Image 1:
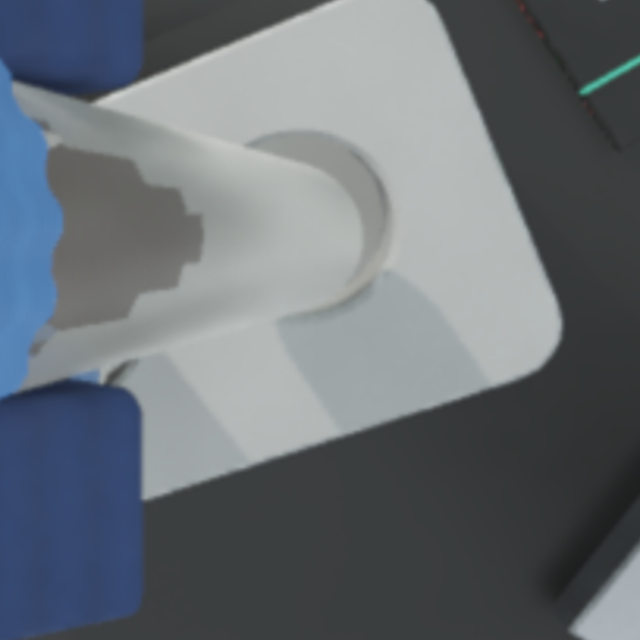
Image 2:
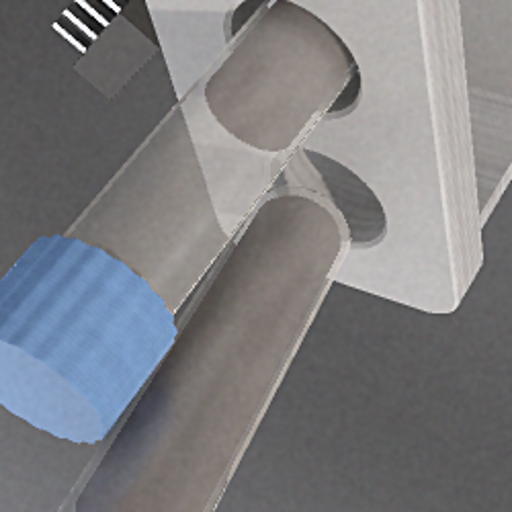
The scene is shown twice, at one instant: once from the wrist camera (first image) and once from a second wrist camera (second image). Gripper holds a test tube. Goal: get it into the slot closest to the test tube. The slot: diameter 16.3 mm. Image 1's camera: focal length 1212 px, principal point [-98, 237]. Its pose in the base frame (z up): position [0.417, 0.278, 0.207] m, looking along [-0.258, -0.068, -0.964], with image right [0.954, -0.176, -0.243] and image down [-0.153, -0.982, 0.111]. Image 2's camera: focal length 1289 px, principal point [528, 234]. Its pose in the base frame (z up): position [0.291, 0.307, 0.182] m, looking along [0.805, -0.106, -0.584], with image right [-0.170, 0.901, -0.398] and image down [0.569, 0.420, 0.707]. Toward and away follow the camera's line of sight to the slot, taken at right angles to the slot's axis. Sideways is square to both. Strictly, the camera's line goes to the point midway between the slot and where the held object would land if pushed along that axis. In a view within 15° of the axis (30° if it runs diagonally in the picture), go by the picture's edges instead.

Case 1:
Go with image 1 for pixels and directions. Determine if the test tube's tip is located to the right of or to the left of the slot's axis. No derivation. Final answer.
Left
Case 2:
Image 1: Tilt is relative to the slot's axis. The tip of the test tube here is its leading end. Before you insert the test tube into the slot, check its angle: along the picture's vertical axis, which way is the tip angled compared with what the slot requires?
Down
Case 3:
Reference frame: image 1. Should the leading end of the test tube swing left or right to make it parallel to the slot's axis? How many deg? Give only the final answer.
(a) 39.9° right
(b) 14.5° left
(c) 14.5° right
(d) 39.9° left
b
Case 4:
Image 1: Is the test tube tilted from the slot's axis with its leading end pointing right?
Yes
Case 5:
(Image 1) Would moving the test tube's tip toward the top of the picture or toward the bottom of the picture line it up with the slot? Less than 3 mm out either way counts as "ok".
ok
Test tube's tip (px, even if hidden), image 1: [285, 237]
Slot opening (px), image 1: [296, 227]
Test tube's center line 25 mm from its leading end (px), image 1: [210, 237]
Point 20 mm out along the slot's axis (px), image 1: [316, 255]
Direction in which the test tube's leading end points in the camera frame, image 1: [0.48, 0.00, 0.88]
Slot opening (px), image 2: [324, 200]
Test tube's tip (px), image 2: [303, 223]
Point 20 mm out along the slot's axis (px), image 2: [239, 319]
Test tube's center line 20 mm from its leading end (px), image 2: [239, 334]
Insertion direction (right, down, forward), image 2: [0.40, -0.71, 0.58]
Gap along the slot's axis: 5.3 mm
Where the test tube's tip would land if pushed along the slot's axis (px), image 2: [324, 193]
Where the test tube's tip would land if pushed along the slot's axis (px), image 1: [281, 230]
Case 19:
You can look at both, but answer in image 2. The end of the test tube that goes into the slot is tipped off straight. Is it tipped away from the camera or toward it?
away
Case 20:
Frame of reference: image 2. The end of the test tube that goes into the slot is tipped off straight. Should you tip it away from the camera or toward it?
toward
